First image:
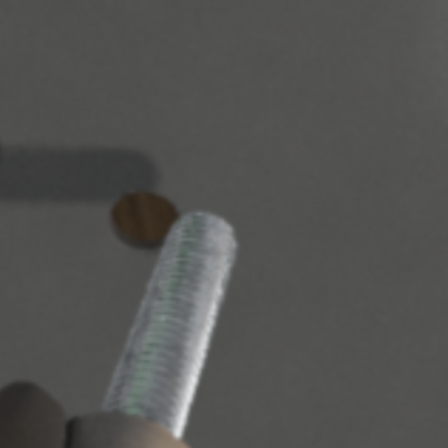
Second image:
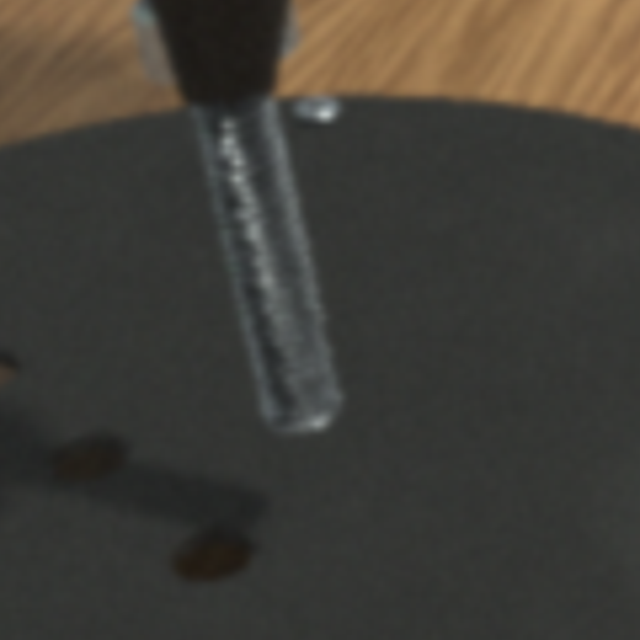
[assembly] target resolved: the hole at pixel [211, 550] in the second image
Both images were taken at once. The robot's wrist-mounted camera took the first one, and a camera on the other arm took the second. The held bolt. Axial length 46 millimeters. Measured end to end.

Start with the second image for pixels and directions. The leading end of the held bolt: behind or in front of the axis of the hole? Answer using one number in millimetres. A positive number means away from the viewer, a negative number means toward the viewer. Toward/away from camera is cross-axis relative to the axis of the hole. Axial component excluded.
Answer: +1.6

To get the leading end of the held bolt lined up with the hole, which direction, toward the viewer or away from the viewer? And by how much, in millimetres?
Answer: 1.6 mm toward

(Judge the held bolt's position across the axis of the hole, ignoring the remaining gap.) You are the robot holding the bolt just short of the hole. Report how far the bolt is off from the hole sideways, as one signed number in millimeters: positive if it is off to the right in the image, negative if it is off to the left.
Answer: +11.0 mm

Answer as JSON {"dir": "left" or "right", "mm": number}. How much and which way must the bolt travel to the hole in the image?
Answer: {"dir": "left", "mm": 11.0}

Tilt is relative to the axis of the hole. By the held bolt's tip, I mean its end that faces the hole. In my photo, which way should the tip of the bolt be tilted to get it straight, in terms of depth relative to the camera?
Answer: Away from the camera

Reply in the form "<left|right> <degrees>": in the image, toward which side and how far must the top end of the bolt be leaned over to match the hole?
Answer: right 5

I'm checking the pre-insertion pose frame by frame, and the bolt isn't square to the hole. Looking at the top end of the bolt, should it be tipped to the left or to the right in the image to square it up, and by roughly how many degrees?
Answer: To the right, about 5°
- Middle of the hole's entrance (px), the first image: [144, 223]
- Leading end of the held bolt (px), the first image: [203, 240]
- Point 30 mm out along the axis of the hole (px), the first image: [120, 388]
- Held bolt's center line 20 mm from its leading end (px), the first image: [166, 348]
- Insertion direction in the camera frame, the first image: [0.01, -0.43, 0.90]
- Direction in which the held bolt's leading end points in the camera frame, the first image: [0.15, -0.39, 0.91]
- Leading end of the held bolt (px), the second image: [303, 414]
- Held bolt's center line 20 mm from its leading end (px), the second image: [263, 235]
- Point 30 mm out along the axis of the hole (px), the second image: [175, 299]
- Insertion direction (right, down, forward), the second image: [0.06, 0.89, 0.44]
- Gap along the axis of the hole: 13.7 mm
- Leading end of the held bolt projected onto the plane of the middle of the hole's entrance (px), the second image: [316, 525]
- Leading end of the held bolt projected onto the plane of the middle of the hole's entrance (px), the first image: [208, 173]

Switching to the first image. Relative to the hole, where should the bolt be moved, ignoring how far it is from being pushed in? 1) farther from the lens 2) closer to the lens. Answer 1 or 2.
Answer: 1

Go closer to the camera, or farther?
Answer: Farther.

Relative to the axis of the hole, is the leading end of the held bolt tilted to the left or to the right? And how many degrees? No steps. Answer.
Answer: 8 degrees right

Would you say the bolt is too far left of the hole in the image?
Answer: No

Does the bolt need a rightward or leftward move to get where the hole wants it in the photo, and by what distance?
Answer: Leftward, 7.2 mm
